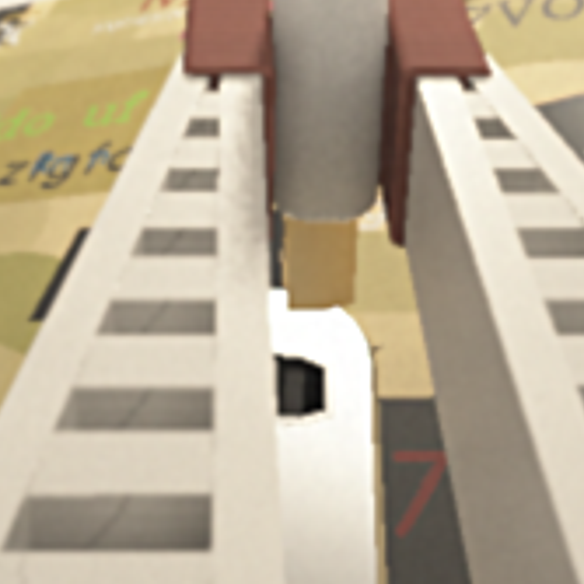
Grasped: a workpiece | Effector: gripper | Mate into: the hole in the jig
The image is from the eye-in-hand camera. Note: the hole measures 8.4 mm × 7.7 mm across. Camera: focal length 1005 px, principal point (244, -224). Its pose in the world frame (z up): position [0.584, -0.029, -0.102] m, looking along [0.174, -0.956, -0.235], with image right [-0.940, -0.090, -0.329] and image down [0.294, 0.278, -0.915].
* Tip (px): (317, 286)
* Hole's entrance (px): (293, 385)
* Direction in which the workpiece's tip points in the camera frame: [-0.02, 0.97, 0.23]
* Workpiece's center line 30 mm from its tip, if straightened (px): (327, 40)
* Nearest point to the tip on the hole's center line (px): (297, 274)

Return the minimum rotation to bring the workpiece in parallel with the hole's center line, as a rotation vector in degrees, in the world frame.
[-3, 0, -1]

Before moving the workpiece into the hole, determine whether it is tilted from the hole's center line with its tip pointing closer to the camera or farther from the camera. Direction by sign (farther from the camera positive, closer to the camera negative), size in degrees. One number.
-3

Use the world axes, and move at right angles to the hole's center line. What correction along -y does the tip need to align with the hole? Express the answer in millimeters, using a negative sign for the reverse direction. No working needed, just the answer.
1.5

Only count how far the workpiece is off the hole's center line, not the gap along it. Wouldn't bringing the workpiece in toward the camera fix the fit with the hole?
No

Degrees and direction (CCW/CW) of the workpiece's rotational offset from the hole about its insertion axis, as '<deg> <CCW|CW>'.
6 CCW

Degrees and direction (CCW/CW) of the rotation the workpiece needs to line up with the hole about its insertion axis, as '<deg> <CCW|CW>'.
6 CW

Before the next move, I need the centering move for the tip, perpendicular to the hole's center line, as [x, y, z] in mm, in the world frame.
[2.1, -1.5, 0.8]
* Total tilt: 3°
